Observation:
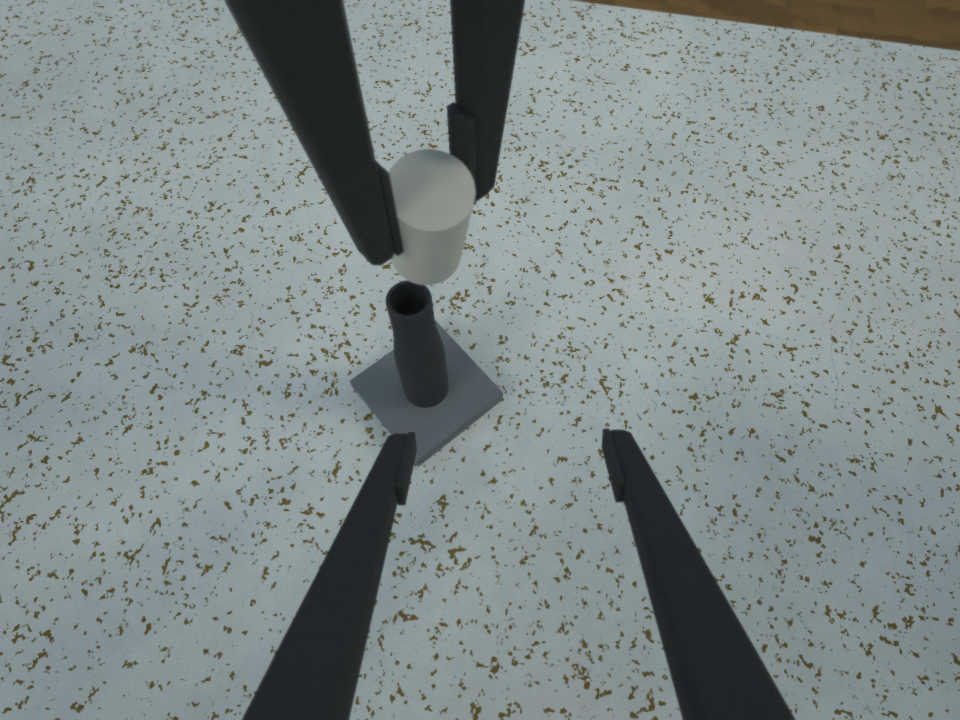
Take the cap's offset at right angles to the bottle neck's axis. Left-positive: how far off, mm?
-5.4 mm
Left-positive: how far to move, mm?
5.4 mm
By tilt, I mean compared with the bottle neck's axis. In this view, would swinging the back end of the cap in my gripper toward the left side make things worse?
No
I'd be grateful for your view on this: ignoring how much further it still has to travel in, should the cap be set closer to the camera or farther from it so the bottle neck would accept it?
closer
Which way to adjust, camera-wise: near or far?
Near.
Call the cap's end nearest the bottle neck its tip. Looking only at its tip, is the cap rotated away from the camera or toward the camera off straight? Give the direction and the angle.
Away from the camera, 14°
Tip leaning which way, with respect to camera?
Away from the camera.
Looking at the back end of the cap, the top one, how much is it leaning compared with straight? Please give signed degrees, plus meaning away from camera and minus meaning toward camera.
-14°
